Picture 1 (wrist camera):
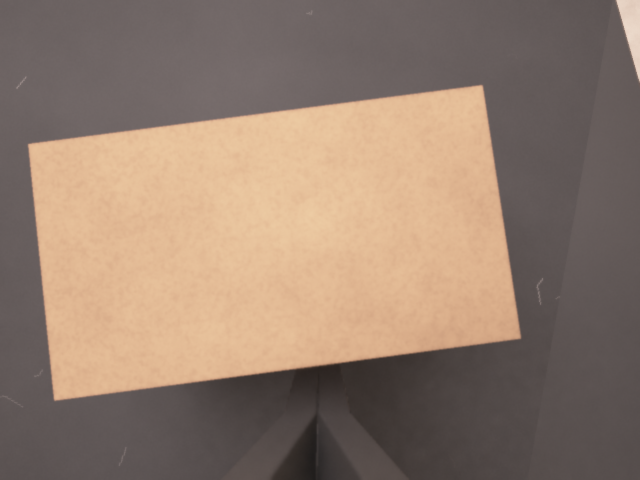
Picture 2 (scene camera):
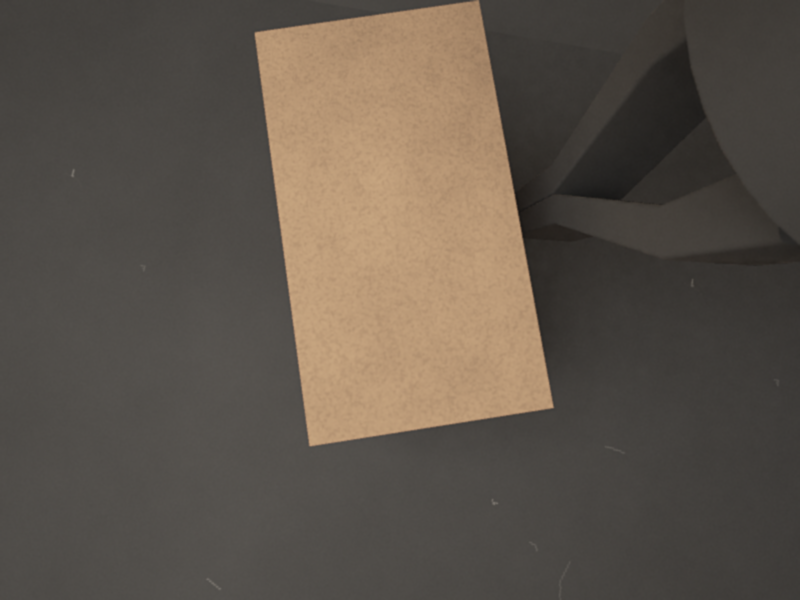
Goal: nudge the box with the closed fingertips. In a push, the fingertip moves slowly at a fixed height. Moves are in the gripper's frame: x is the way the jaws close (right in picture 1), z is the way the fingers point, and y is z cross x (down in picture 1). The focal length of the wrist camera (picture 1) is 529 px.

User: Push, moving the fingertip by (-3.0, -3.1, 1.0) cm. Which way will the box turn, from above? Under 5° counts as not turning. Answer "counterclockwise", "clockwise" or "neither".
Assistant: clockwise

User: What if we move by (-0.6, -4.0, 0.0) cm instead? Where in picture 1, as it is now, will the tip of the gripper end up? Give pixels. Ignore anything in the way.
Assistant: (299, 268)

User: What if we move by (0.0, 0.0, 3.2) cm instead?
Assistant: (318, 349)

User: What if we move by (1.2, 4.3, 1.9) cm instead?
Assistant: (349, 478)
